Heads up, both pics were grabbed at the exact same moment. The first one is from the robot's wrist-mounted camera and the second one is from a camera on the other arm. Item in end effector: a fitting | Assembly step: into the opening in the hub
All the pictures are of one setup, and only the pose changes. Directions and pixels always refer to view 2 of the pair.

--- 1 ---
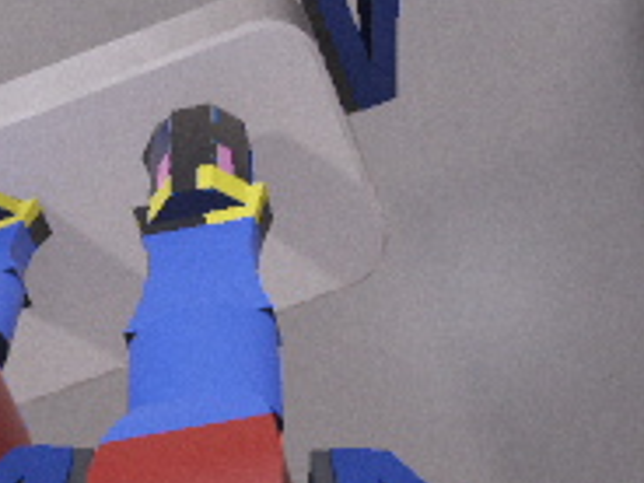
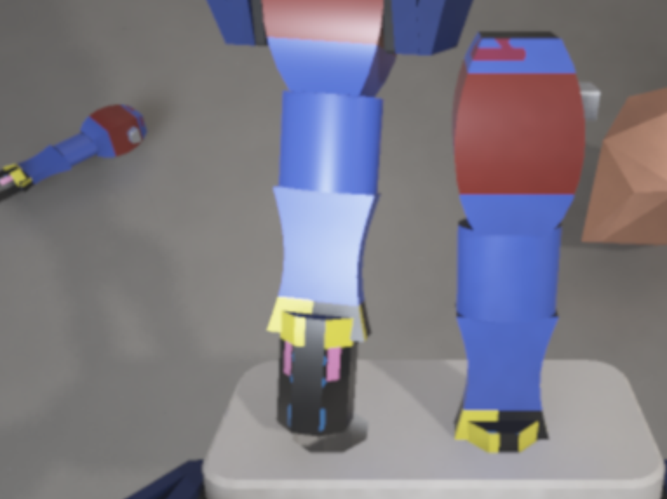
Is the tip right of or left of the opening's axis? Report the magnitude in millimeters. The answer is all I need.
Left, 2.2 mm
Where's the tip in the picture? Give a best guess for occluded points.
(315, 422)
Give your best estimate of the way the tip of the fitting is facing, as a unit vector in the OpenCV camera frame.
[-0.08, 0.98, 0.19]

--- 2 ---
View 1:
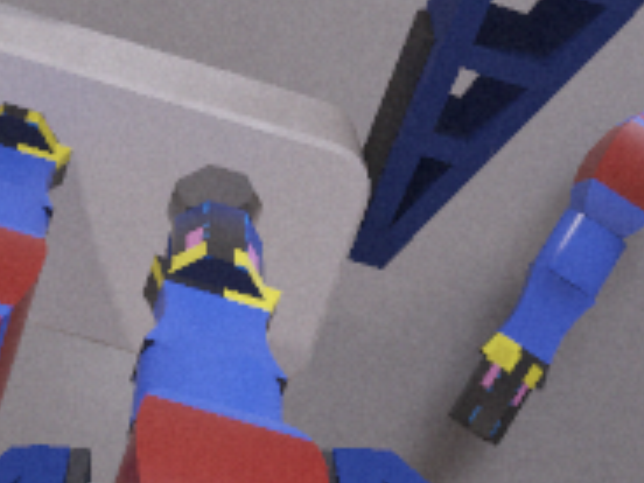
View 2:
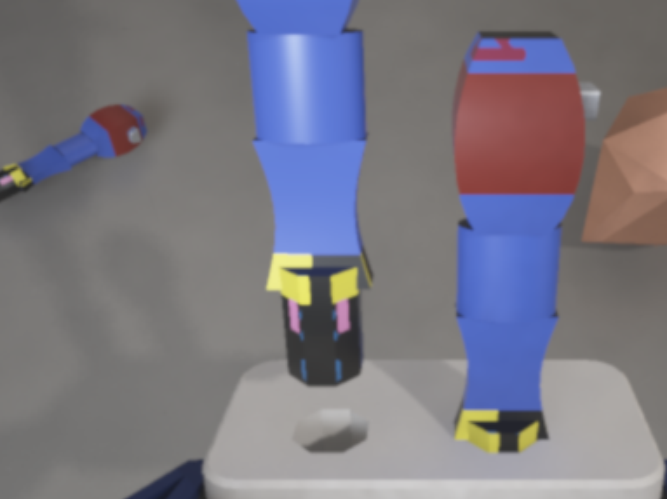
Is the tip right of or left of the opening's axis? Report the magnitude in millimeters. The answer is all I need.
0.0 mm
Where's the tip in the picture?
(326, 368)
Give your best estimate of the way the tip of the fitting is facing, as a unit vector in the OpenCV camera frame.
[0.00, 0.91, 0.41]
